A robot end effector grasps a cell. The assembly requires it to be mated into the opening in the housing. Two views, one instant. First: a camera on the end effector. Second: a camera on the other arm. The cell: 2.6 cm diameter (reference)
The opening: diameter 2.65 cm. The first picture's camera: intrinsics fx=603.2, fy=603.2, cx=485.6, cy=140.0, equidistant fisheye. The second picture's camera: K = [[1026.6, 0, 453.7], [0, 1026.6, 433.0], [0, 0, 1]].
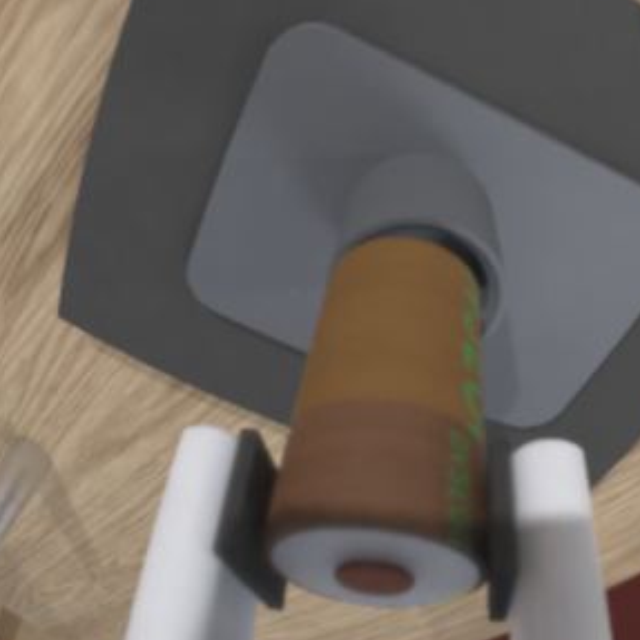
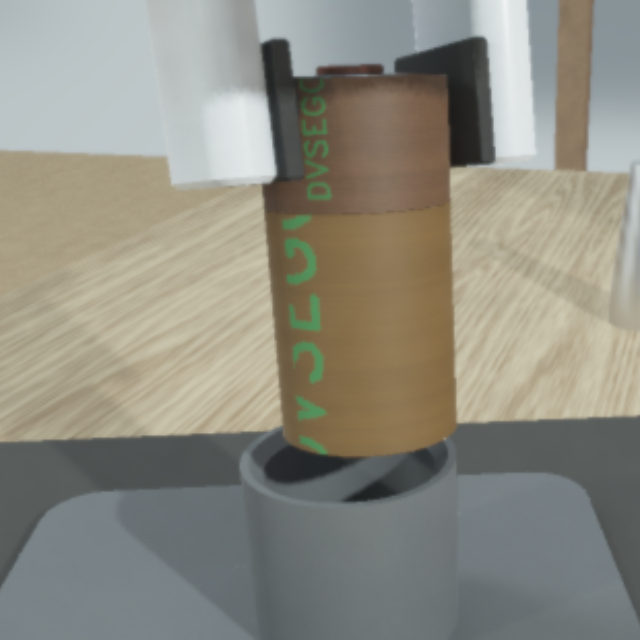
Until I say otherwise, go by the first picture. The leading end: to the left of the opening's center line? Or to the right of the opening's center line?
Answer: left
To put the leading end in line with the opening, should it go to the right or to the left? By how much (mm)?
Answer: right, 2.4 mm
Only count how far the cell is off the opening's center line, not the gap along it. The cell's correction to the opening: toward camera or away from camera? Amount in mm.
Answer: Away from camera, 3.5 mm.
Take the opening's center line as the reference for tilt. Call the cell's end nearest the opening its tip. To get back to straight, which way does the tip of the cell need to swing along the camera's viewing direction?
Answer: Away from the camera
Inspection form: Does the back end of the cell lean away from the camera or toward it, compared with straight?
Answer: The back end leans 6.0° away from the camera.
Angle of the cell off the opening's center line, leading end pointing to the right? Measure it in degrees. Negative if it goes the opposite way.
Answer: 2.0
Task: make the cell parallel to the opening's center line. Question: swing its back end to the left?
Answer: no
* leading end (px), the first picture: (403, 297)
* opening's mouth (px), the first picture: (416, 297)
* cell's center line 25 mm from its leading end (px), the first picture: (390, 412)
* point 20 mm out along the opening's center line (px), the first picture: (414, 370)
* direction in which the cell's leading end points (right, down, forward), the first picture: [-0.03, -0.44, 0.90]
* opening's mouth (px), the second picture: (349, 455)
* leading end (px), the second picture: (370, 428)
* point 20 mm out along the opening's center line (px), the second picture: (341, 331)
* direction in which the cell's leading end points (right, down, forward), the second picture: [0.03, 0.95, 0.32]
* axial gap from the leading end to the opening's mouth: 5.3 mm
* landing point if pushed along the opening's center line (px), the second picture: (372, 460)
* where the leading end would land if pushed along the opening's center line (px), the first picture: (404, 280)
